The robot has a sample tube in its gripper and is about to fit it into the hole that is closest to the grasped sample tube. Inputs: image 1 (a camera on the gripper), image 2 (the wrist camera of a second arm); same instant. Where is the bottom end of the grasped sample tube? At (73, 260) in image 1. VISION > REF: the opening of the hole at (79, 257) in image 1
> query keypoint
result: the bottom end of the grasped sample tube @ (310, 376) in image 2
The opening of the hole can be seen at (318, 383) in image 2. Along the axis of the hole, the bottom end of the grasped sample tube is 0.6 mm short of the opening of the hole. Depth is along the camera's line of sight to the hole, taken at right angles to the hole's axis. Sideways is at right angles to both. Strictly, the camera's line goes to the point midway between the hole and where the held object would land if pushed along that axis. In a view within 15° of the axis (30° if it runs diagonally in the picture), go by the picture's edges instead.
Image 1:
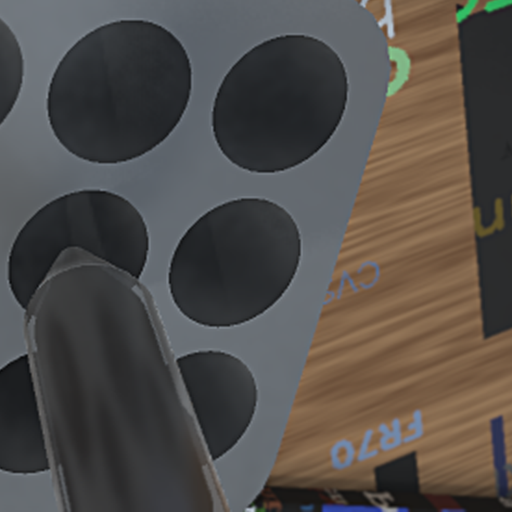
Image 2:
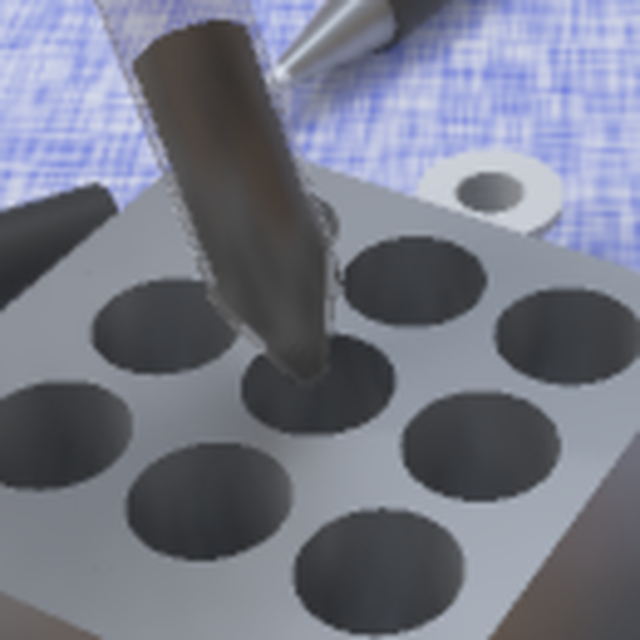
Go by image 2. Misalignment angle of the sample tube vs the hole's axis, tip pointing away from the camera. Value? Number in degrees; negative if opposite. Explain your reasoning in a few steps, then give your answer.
If it were straight, the sample tube would be seen about 49° from end-on
It's seen about 56° from end-on
Its rear end leans 56 - 49 = 7° further from the camera, so its tip points nearer to the camera
Answer: -7
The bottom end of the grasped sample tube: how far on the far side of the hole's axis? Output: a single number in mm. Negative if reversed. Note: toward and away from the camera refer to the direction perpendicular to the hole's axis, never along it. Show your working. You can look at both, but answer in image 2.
Image 2: tip at (310, 376), hole at (318, 383)
Image 1: tip at (73, 260), hole at (79, 257)
Let g be the gap along the axis, d the offset away from image 2's camera, and s the offset to the right in image 2
s ≈ -0.8 mm
In image 2 it looks 0.8 mm out along the axis: 0.75 g + 0.66 d = 0.8
In image 1 it looks -0.2 mm out along the axis: 0.62 g - 0.77 d + 0.14 s = -0.2
Solving: g = 0.6 mm, d = 0.6 mm
Answer: 0.6
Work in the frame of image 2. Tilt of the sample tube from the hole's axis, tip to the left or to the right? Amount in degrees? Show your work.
Tip at (310, 376)
30 mm back along its center line: (224, 141)
If it were straight, that would be at (293, 147)
The difference has a component of 68.9 px to the left
At about 10.19 px/mm, that's 68.9 / 10.19 = 6.8 mm
Its rear end leans asin(6.8 / 30) = 13° that way, so its tip points to the right
Answer: 13° right
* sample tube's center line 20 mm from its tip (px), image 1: (102, 368)
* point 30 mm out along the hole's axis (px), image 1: (207, 423)
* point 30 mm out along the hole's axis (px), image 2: (302, 154)
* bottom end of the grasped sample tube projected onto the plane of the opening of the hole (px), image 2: (310, 380)
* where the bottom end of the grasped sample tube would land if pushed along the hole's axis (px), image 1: (70, 257)
